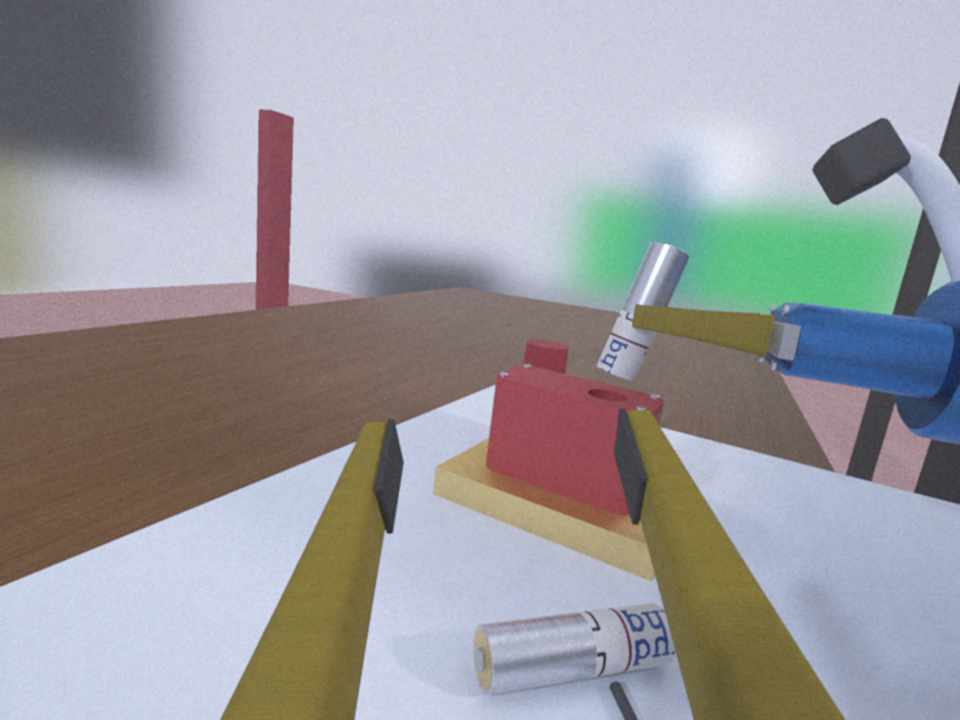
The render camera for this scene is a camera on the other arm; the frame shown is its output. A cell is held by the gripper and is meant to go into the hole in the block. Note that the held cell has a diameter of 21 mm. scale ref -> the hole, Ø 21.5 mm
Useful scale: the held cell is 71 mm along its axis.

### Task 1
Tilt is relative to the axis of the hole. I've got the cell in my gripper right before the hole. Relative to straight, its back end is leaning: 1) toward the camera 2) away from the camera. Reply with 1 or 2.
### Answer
2

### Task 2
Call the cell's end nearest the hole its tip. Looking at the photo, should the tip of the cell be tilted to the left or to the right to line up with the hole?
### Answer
To the right.

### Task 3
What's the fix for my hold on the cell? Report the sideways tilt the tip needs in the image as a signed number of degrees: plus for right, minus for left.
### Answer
14°

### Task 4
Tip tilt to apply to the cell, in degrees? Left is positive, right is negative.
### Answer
-14°

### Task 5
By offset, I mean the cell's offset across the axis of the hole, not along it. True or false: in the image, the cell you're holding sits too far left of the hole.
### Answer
False

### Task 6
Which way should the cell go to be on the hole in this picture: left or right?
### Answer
left
